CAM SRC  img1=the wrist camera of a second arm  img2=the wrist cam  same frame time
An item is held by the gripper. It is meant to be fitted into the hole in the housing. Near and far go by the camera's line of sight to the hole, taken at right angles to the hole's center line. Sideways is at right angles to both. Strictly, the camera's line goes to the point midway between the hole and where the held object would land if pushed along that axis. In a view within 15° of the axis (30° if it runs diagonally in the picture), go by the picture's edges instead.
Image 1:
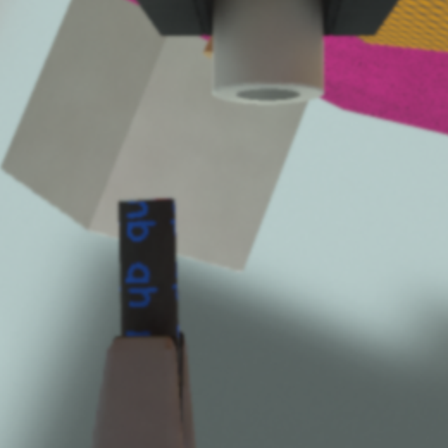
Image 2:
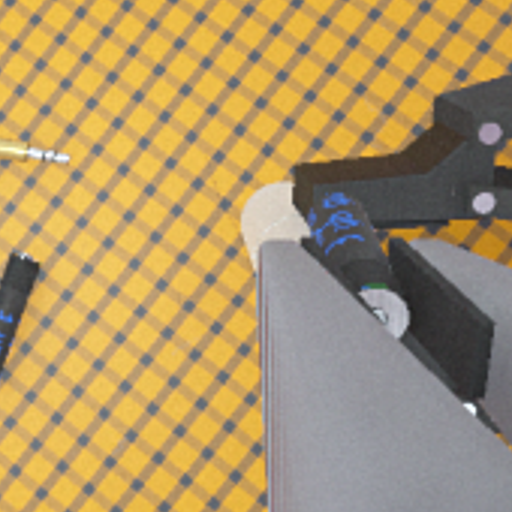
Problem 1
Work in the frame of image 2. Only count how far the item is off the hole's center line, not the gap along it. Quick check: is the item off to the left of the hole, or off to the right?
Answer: It's off to the right.
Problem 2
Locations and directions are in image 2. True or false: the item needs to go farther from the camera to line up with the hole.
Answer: True
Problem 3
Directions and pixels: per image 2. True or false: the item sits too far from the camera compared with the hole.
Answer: False
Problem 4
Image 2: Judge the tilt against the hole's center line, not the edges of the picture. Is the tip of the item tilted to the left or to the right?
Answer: The tip is tilted to the right.
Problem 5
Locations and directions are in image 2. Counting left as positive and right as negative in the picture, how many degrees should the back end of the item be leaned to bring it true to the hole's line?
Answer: -4°
